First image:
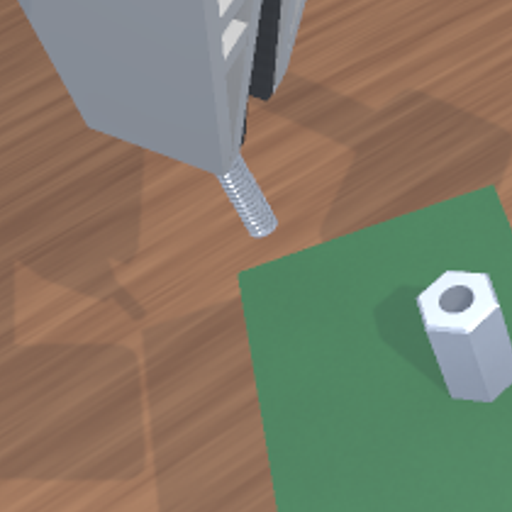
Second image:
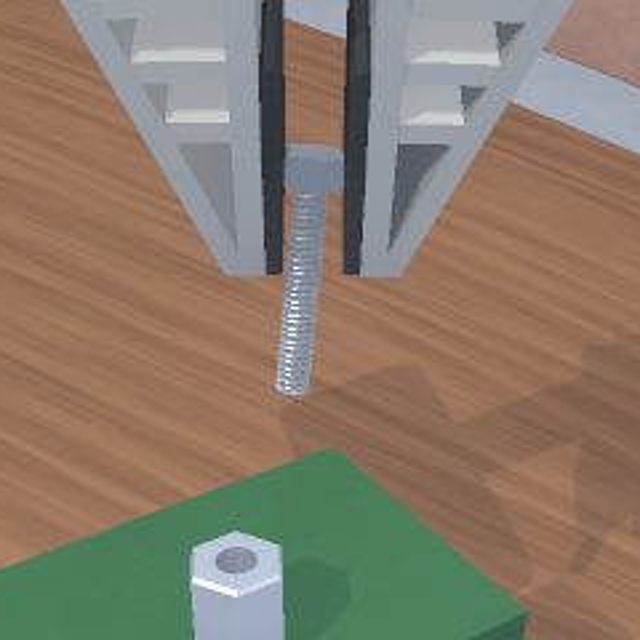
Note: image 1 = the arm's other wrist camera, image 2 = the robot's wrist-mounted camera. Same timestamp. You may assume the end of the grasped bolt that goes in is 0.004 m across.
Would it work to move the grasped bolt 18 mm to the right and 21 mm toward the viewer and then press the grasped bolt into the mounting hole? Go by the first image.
No. Swing the grasped bolt's tail end 3° to the right and 9° toward the viewer, pivoting on its tip. Then make that move, and guide it straight in.
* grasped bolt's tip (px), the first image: (264, 228)
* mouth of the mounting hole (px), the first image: (456, 299)
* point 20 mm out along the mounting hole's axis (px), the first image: (413, 177)
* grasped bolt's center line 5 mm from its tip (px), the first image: (247, 198)
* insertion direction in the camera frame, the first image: [0.36, 0.56, 0.74]
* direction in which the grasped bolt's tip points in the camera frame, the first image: [0.44, 0.65, 0.62]
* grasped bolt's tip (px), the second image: (292, 389)
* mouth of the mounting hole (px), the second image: (236, 560)
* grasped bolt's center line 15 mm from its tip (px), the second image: (304, 263)
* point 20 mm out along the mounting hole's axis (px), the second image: (229, 385)
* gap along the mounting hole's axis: 3 mm
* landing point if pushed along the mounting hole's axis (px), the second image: (292, 411)
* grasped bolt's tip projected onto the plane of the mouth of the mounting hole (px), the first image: (272, 243)
